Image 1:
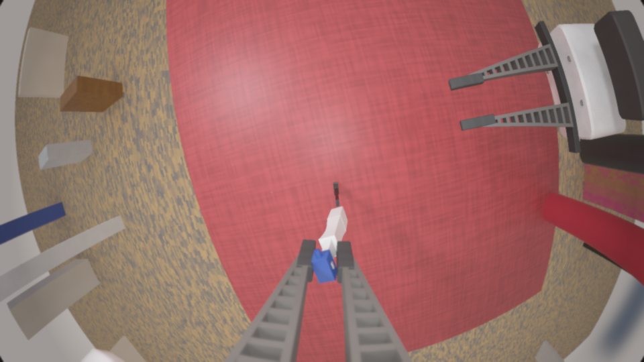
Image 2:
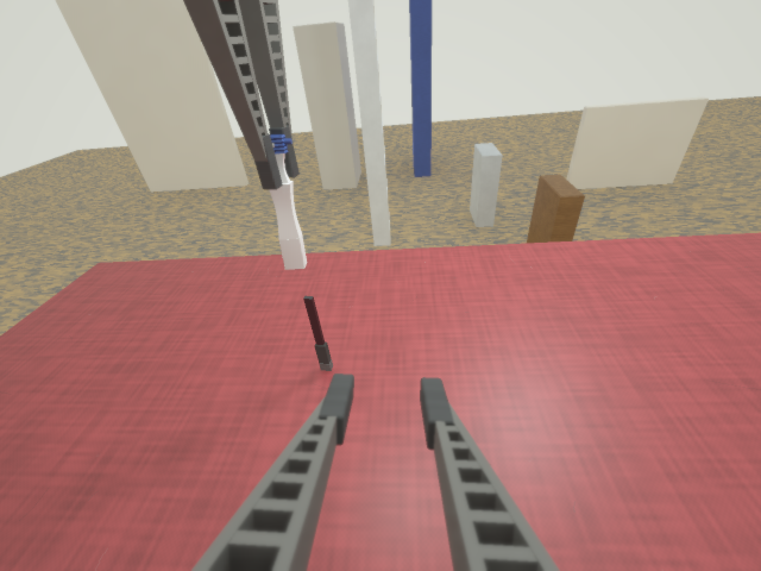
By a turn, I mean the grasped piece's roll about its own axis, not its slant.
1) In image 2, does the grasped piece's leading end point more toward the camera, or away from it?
Away
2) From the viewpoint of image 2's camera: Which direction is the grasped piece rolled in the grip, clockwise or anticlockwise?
Anticlockwise
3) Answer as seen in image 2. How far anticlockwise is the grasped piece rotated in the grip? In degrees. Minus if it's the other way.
21.5
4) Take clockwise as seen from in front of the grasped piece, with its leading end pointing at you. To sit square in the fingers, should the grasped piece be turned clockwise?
No
